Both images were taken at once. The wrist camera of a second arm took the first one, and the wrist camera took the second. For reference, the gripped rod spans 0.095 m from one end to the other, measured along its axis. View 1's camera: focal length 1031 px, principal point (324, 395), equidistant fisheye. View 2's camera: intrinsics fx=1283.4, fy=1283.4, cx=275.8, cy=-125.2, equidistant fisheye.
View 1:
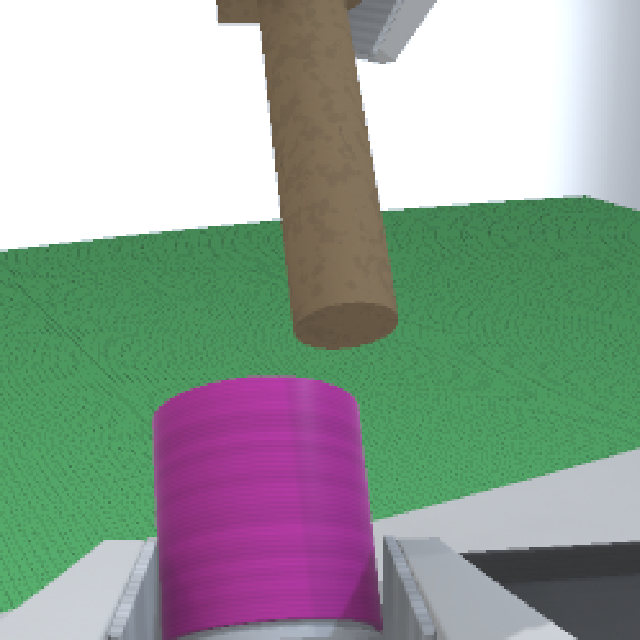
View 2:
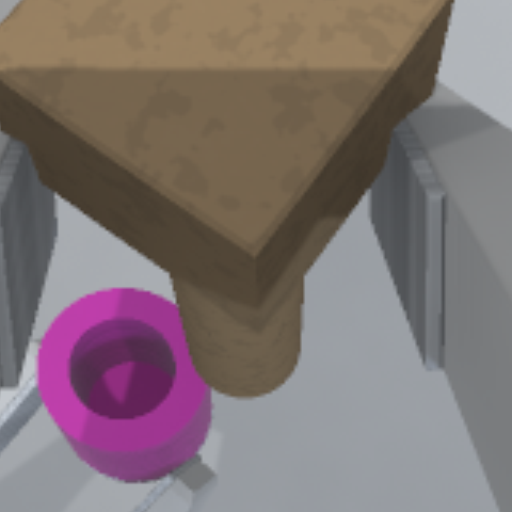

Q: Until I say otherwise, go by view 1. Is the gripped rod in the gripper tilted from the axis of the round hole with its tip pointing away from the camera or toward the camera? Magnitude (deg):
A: Away, 1°
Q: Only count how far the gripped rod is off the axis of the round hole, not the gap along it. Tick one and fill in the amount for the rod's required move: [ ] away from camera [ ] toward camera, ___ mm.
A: Toward camera, 13.3 mm
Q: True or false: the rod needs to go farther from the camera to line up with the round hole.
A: False
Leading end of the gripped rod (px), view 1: (346, 326)
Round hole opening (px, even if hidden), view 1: (255, 418)
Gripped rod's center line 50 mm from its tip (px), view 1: (310, 70)
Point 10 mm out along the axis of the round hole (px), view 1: (250, 350)
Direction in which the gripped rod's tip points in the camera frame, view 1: [0.11, 0.92, -0.36]
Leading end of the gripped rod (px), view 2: (244, 345)
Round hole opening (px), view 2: (121, 368)
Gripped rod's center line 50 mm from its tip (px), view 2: (233, 225)
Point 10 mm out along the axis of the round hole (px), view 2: (116, 352)
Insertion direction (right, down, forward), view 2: [-0.03, 0.59, 0.81]
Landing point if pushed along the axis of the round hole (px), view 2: (244, 376)
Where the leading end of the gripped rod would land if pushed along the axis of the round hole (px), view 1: (359, 443)
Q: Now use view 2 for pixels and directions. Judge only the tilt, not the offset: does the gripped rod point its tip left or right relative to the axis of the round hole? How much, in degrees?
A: Right, 2°
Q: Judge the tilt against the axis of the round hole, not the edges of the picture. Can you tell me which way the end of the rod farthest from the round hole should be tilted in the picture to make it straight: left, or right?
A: Right
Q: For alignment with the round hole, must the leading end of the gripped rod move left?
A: Yes
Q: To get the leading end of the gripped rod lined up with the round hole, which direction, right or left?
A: Left
